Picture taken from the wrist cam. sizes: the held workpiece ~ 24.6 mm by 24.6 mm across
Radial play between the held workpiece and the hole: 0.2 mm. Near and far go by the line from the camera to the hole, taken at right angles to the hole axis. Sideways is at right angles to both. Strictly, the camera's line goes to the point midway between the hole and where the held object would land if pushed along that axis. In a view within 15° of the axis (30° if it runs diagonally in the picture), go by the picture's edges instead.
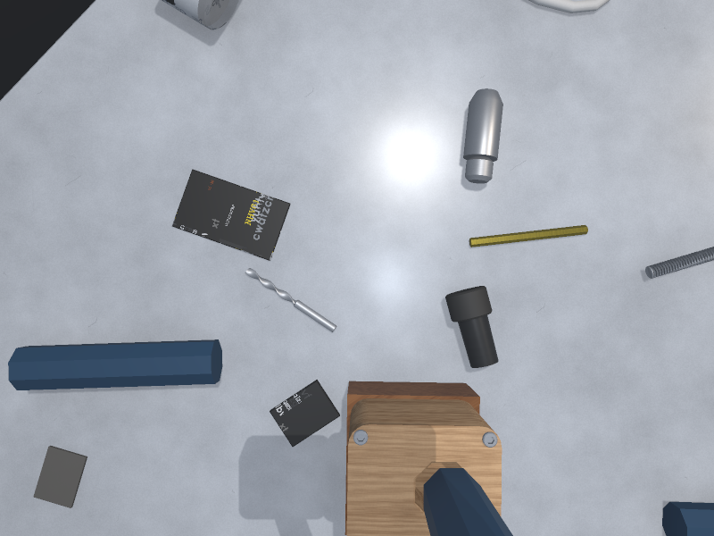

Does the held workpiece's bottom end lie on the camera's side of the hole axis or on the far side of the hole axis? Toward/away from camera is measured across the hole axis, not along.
far side

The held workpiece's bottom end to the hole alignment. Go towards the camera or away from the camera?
towards

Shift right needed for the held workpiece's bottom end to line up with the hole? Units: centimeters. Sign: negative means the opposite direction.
-0.2

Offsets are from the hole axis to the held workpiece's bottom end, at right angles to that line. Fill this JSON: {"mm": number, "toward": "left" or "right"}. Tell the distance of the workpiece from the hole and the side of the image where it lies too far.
{"mm": 2, "toward": "right"}

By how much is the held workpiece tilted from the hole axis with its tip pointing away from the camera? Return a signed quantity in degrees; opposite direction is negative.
+5

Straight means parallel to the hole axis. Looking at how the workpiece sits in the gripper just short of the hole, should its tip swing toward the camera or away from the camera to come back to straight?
Its tip should swing 5° toward the camera.
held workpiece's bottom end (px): (452, 497)
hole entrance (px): (443, 492)
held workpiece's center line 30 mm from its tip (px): (463, 522)
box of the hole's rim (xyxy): [415, 463, 472, 520]
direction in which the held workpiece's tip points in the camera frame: [0.04, 0.11, 0.99]
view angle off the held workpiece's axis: 18°
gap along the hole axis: 0.4 cm
